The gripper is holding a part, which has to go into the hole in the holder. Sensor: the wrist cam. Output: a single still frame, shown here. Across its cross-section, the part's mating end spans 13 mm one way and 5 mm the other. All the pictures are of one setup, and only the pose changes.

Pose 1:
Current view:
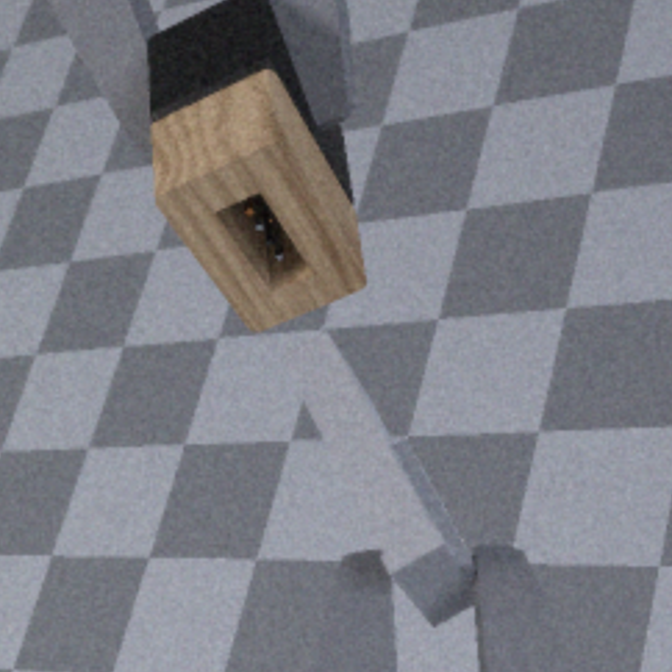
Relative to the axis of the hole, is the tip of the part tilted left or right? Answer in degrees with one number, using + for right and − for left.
-17.0
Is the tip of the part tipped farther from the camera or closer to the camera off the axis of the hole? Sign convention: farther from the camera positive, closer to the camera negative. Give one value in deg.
-3.6
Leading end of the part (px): [325, 376]

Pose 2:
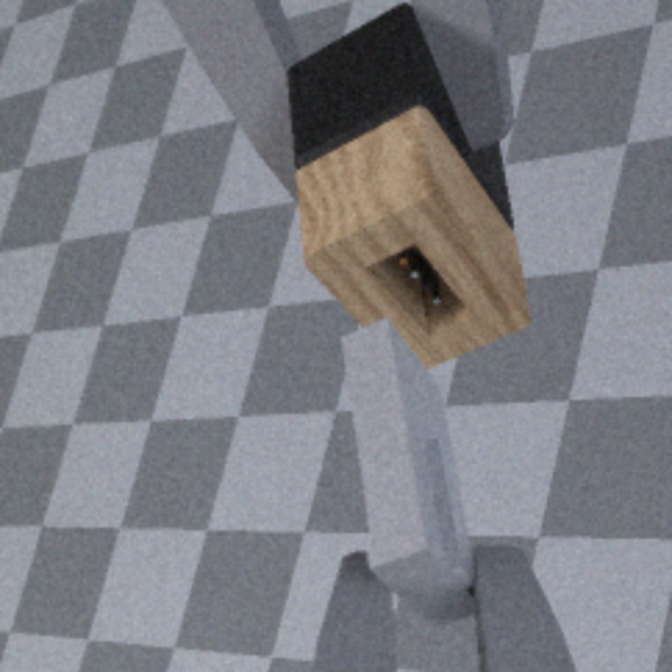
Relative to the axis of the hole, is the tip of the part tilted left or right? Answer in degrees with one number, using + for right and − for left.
-2.1
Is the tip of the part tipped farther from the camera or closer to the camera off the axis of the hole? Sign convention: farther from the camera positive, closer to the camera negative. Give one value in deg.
0.5
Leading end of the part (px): [391, 360]

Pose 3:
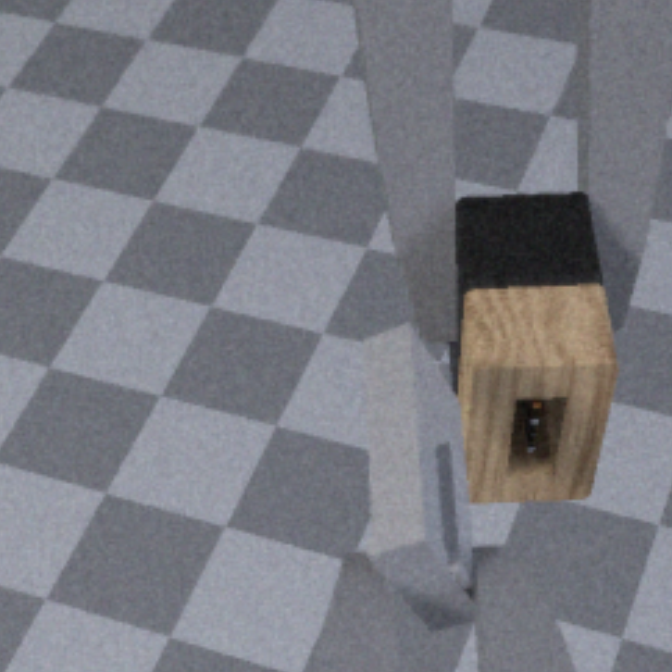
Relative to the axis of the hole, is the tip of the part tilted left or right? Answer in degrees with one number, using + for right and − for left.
0.0
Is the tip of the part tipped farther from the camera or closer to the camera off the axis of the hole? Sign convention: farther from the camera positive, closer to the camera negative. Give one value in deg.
0.0
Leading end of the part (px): [412, 370]

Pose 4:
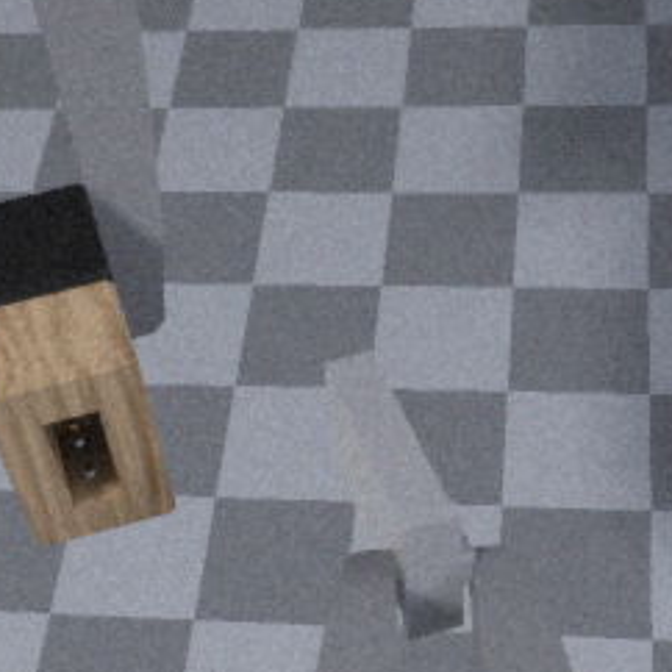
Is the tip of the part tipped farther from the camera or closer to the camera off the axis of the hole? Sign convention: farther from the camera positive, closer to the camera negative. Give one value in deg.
10.1
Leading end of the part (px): [351, 406]

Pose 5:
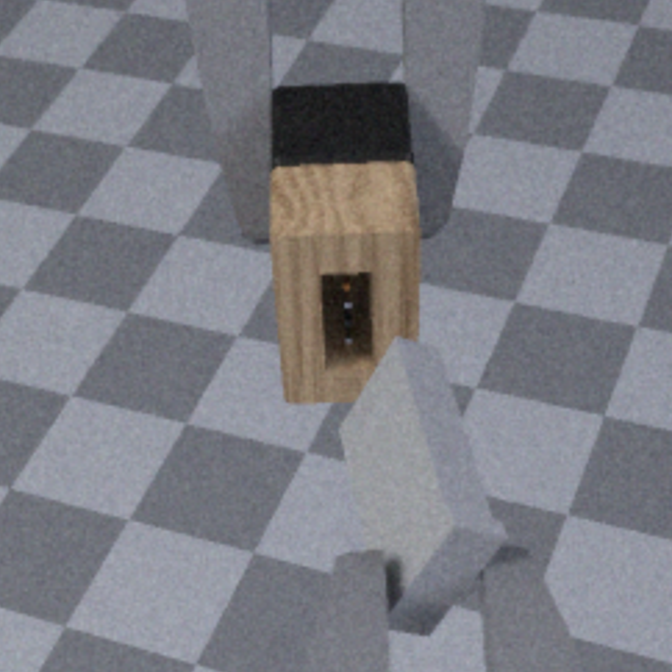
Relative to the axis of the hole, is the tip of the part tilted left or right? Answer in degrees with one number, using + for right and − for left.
-8.1
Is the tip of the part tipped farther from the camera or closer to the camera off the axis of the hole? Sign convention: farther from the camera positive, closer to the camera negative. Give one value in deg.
1.5
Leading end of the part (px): [387, 388]

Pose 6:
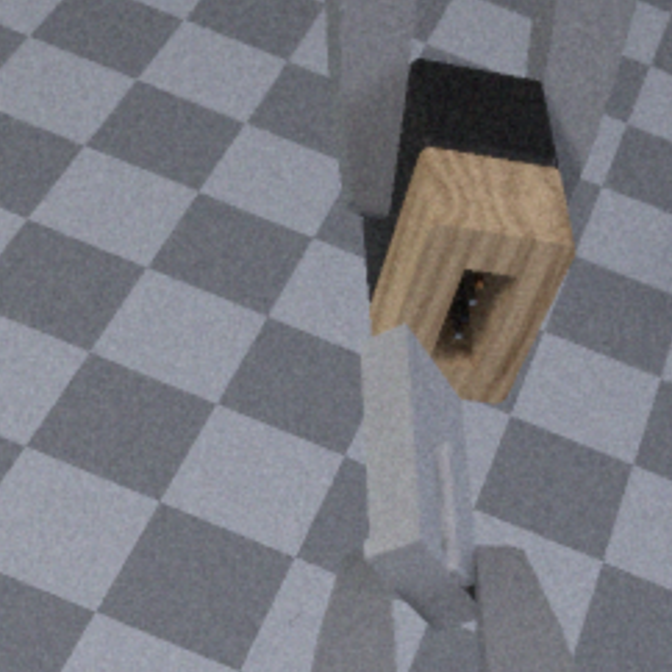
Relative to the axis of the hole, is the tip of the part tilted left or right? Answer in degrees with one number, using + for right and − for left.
1.3
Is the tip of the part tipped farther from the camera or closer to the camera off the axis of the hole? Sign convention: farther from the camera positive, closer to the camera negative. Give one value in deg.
-1.0
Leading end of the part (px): [412, 370]

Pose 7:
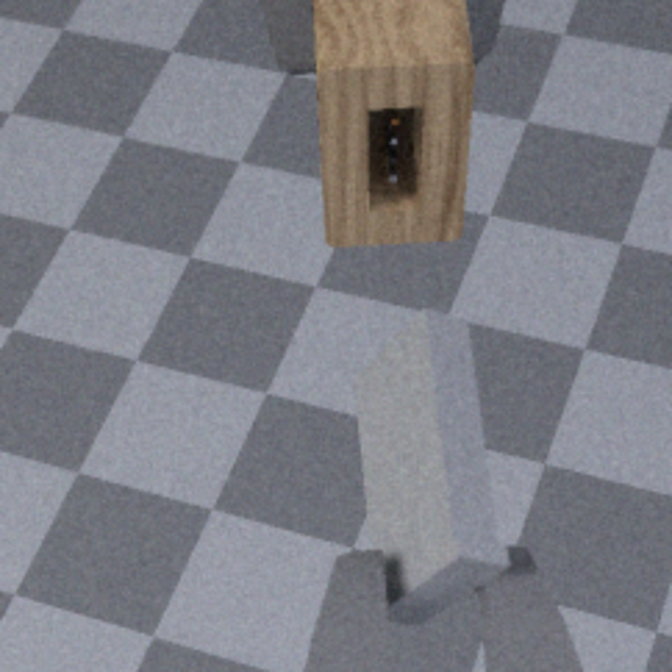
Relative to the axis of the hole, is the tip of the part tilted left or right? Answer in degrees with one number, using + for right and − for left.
-1.5
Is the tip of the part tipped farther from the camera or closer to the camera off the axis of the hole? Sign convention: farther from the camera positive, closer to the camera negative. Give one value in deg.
-6.4
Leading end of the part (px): [408, 348]

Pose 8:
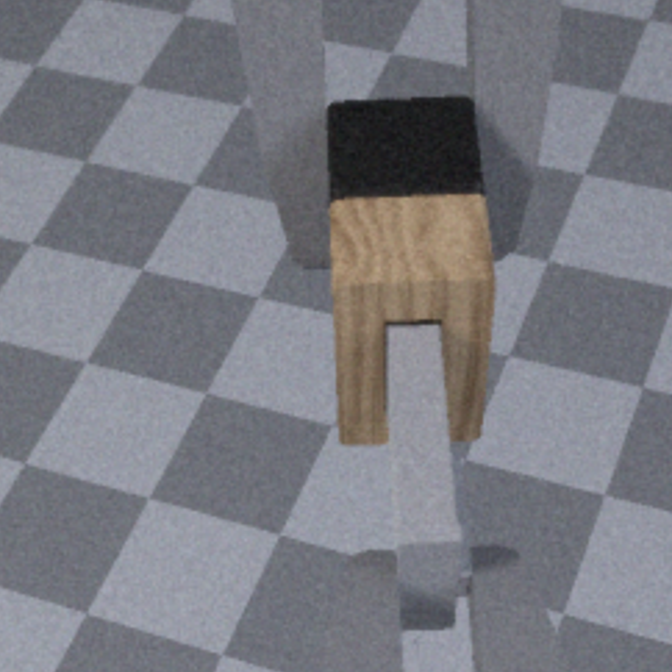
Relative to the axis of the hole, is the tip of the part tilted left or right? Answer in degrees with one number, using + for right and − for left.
0.0
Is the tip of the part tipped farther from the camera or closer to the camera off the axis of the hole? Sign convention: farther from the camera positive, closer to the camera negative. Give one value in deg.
0.0
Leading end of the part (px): [412, 370]
